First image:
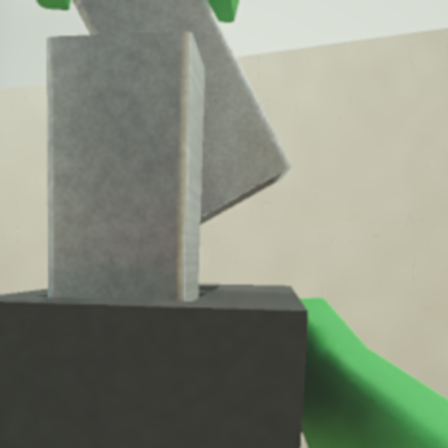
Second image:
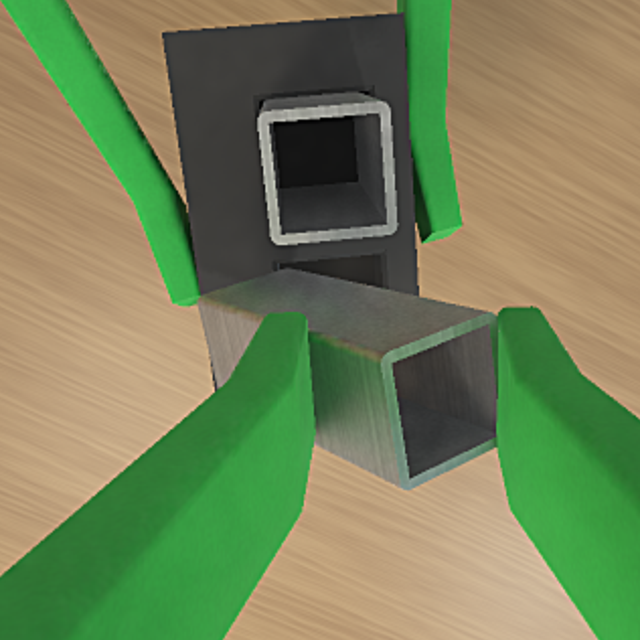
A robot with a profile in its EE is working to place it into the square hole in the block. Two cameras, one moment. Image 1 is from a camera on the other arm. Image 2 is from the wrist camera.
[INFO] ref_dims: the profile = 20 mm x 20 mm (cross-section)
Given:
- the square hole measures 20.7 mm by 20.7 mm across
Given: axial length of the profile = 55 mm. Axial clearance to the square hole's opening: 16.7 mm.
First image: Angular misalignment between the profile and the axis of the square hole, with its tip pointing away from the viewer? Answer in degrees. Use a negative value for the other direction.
-2

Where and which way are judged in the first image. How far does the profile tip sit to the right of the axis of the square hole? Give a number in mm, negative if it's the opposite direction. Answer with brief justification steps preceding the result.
Tip at [239, 199], square hole at [159, 287]
Gap along the axis ≈ 16.7 mm
Pushed straight in, it lands at [235, 289]
Its miss has a component of 76.0 px to the right
Scale that way ≈ 5.14 px/mm
Offset = 76.0 / 5.14 = 14.8 mm
=> 14.8

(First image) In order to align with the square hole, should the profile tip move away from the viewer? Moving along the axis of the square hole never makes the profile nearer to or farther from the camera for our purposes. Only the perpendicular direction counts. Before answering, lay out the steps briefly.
The first image: tip at [239, 199], square hole at [159, 287]
The second image: tip at [257, 333], square hole at [334, 310]
Let g be the gap along the axis, d the offset away from the first image's camera, and s the offset to the right in the first image
s ≈ 14.8 mm
In the first image it looks 16.5 mm out along the axis: 1.0 g + 0.04 d = 16.5
In the second image it looks 1.0 mm out along the axis: 0.26 g + 0.97 d - 0.02 s = 1.0
Solving: g = 16.6 mm, d = -3.1 mm
=> Yes

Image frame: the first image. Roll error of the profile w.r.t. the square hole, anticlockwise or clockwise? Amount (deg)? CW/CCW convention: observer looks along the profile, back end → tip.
5° anticlockwise

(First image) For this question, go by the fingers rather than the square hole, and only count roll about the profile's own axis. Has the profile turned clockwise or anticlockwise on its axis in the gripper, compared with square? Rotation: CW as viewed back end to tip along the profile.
Anticlockwise

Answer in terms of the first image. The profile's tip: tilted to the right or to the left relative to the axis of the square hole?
Right

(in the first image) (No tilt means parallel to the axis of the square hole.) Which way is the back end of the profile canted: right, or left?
It's canted left.
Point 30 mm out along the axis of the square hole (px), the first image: [162, 128]
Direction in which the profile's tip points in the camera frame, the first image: [0.48, 0.87, 0.09]
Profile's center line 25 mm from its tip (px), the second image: [330, 359]
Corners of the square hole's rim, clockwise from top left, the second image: [277, 264], [381, 254], [388, 354], [288, 364]
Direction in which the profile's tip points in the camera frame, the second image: [-0.57, -0.24, 0.79]
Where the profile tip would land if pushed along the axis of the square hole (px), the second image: [258, 310]

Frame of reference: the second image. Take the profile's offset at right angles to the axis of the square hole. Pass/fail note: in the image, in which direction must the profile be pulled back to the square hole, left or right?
Right
